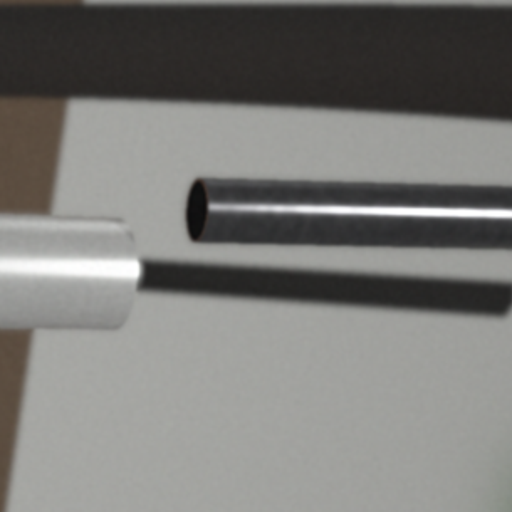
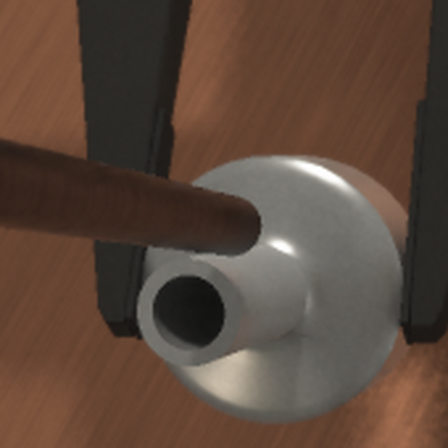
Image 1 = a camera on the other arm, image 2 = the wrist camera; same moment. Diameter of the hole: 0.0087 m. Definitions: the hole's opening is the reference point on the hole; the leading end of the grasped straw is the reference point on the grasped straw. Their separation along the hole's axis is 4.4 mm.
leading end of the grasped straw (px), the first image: (196, 210)
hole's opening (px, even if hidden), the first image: (115, 274)
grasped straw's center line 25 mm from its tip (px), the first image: (435, 216)
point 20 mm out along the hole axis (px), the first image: (285, 278)
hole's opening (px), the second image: (188, 312)
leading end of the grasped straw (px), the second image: (232, 226)
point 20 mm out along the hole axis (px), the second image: (128, 329)
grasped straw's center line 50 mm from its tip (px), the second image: (62, 194)
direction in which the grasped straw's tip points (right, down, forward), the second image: [0.39, 0.04, 0.92]
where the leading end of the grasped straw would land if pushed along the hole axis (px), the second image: (243, 224)
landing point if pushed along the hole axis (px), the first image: (155, 208)
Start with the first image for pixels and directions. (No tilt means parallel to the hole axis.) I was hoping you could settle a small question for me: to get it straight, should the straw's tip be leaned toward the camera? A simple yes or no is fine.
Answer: Yes
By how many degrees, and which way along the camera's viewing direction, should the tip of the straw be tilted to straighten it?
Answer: 5° toward the camera
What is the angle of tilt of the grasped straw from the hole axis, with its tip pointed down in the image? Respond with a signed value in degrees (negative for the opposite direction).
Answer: +1
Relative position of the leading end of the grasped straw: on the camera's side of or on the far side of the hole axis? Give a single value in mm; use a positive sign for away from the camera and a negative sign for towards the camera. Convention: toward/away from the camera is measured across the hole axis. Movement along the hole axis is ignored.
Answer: -9.8
